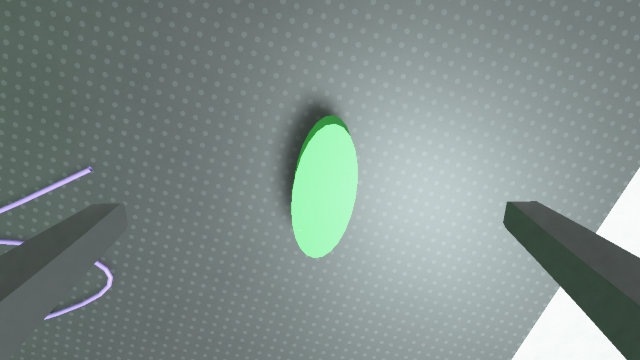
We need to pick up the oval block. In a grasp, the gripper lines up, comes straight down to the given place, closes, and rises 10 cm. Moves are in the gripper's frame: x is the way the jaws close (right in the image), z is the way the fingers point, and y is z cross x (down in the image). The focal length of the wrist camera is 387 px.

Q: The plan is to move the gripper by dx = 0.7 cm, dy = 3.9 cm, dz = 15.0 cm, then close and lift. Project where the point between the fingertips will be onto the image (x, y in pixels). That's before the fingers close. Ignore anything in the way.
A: (325, 169)

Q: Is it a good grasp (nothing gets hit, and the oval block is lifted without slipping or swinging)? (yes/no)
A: yes

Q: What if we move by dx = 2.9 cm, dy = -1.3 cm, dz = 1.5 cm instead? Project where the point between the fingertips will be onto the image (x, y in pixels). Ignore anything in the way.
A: (410, 154)

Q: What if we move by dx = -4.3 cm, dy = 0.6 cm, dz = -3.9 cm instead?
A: (92, 332)
